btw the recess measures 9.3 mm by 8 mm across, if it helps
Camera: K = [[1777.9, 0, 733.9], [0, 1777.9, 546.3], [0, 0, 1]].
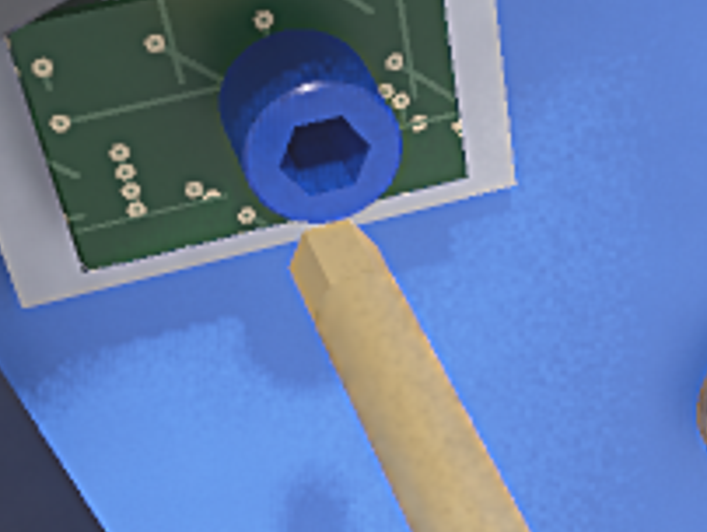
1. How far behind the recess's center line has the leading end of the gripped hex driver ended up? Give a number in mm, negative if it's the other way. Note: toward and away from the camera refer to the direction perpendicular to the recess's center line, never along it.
2.8
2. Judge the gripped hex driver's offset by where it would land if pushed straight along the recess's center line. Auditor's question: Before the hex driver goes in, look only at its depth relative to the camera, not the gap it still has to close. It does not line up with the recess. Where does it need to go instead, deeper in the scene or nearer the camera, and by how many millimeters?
Nearer the camera, 2.8 mm
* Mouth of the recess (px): (325, 156)
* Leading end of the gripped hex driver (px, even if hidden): (331, 253)
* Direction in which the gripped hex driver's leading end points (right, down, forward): [-0.42, -0.65, 0.64]
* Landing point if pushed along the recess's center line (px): (302, 193)
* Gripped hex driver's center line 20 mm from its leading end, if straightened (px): (390, 377)
